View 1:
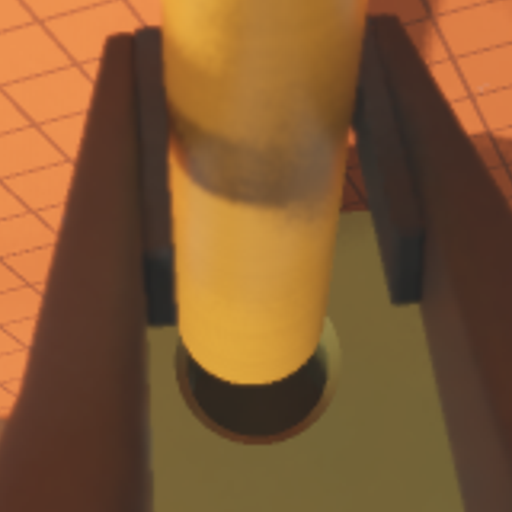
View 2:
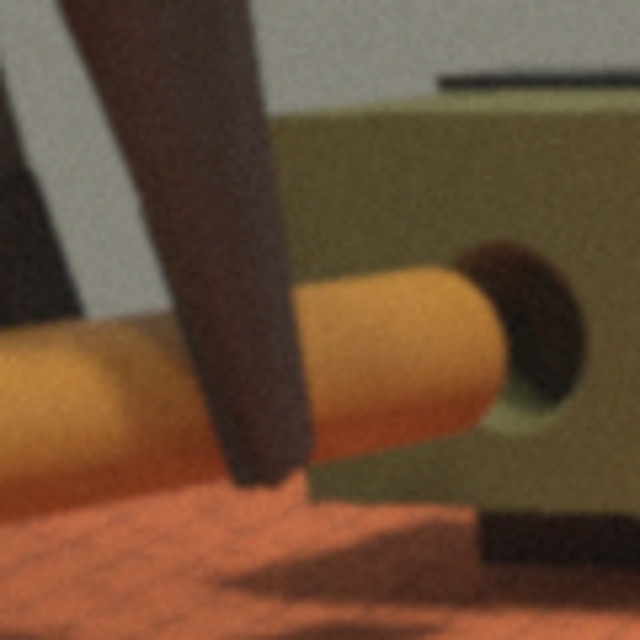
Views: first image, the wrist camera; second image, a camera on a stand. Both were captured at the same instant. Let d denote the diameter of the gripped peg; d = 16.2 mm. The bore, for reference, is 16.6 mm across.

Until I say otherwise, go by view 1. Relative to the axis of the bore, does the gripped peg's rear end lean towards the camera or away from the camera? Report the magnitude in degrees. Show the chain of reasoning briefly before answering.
Tip at (251, 309)
50 mm back along its center line: (261, 70)
If it were straight, that would be at (260, 65)
The difference has a component of 5.7 px towards the camera
At about 10.24 px/mm, that's 5.7 / 10.24 = 0.6 mm
Its rear end leans asin(0.6 / 50) = 1° that way, so its tip points away from the camera
Answer: 1° towards
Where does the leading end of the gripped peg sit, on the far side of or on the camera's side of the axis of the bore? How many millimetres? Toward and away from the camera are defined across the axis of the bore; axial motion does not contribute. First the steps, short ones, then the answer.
View 1: tip at (251, 309), bore at (258, 359)
View 2: tip at (436, 352), bore at (509, 338)
Let g be the gap along the axis, d the offset away from view 1's camera, and s the offset to the right in view 1
s ≈ -0.9 mm
In view 1 it looks 5.0 mm out along the axis: 0.36 g + 0.93 d + 0.01 s = 5.0
In view 2 it looks 7.4 mm out along the axis: 0.56 g + 0.24 d + 0.79 s = 7.4
Solving: g = 14.6 mm, d = -0.3 mm
Answer: 0.3 mm to the camera's side
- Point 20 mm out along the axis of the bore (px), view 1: (261, 286)
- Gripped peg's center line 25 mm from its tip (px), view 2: (288, 378)
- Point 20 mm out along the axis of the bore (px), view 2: (397, 360)
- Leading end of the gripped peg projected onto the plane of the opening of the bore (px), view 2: (517, 336)
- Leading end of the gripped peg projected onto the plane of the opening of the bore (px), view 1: (249, 361)
